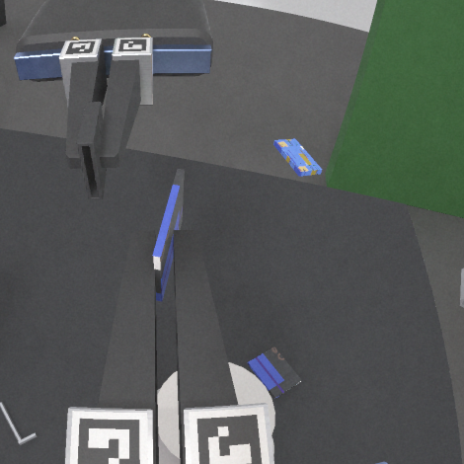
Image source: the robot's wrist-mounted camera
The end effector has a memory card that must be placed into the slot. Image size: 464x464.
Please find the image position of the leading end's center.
(180, 195)

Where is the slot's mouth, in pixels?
(90, 173)

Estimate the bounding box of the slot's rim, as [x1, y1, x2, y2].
[81, 146, 98, 198]

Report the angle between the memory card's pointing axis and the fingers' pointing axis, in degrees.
13°

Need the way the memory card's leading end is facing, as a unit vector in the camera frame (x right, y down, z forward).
[0.19, -0.73, 0.65]

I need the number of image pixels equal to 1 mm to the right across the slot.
2.9

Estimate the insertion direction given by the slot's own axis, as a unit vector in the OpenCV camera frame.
[-0.04, -0.76, 0.65]

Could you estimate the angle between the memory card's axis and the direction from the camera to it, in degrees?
48°

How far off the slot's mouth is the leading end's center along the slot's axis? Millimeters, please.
10.1 mm

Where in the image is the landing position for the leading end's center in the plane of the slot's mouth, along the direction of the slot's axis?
(178, 173)

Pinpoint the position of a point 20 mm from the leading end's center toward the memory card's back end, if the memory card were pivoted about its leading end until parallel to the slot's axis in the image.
(182, 247)

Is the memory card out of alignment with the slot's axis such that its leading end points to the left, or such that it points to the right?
right

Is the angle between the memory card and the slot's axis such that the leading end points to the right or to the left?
right
